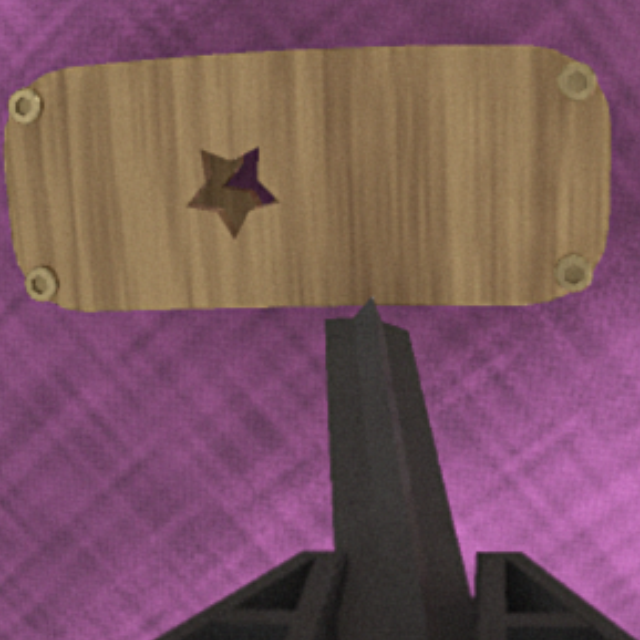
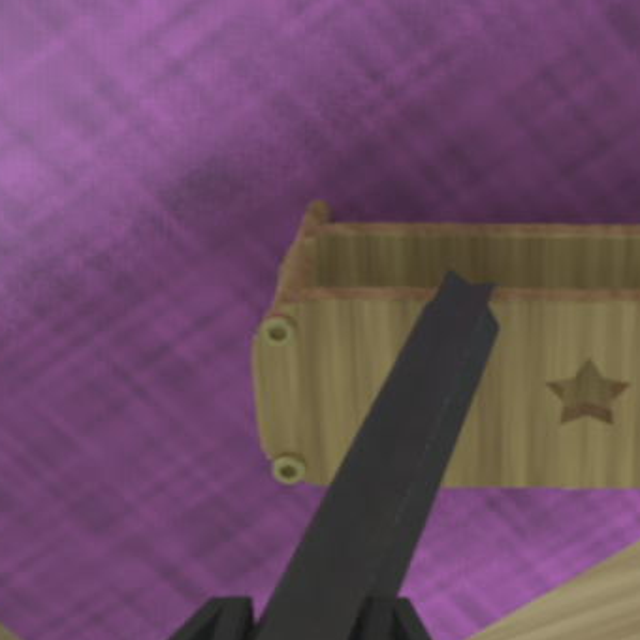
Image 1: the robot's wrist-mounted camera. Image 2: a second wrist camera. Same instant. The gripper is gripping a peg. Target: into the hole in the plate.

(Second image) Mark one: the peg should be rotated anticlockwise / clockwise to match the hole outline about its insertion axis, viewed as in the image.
clockwise

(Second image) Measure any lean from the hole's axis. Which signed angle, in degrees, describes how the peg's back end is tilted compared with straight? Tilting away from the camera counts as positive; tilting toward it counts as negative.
-6.5°

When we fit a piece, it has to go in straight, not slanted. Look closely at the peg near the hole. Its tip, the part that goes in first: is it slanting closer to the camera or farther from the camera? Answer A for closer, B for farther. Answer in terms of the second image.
B

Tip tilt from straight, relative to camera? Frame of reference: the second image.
6.5° away from the camera.

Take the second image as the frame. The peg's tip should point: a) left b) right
a

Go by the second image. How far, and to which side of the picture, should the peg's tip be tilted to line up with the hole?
9.8° to the left

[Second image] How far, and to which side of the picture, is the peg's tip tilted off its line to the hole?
9.8° to the right

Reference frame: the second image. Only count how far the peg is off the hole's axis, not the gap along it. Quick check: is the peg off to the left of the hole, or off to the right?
It's off to the left.

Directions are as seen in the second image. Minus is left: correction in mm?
20.7 mm

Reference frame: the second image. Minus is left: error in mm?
-20.7 mm

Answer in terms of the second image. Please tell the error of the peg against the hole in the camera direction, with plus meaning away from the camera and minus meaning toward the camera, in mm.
-23.1 mm

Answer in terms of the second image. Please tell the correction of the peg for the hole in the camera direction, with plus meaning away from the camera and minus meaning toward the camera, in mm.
+23.1 mm
